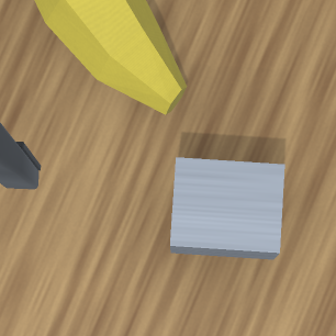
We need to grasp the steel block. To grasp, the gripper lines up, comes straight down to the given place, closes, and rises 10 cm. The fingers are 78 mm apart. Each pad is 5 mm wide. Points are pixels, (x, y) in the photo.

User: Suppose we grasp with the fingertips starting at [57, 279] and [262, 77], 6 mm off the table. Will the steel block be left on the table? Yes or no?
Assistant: Yes
